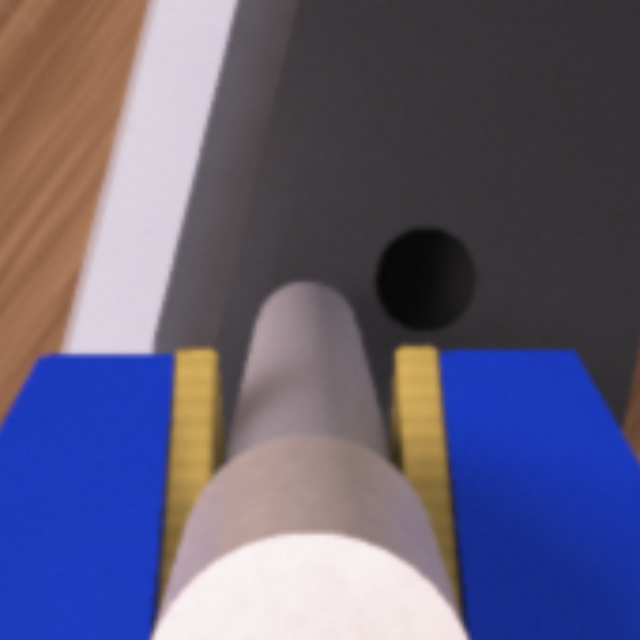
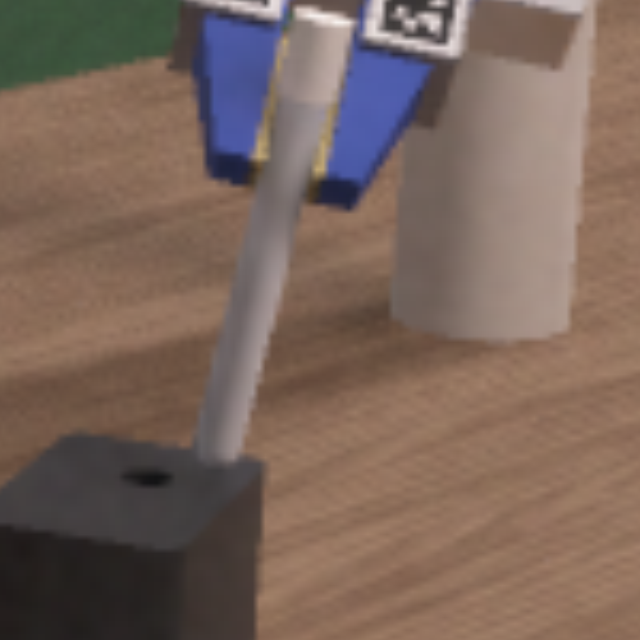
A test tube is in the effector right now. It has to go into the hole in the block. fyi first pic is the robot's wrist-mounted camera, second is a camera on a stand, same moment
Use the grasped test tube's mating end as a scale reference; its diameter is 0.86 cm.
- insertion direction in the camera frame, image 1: [-0.18, 0.07, 0.98]
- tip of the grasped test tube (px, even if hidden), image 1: (306, 325)
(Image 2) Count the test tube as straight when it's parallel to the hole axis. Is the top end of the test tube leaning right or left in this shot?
Right.
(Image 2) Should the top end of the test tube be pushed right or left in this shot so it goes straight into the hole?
Left.
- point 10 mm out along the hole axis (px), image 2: (148, 423)
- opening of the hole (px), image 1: (425, 279)
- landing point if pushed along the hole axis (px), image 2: (210, 475)
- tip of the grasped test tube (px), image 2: (211, 468)
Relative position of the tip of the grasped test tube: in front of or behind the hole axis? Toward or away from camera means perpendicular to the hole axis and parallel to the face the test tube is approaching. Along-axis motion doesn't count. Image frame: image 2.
behind
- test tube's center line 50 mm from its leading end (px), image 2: (278, 199)
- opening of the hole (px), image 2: (146, 477)
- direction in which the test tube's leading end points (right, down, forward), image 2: [-0.19, 0.94, 0.29]
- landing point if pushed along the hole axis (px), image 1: (303, 324)
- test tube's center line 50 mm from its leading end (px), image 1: (307, 457)
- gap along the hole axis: 1 mm
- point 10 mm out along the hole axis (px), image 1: (457, 288)
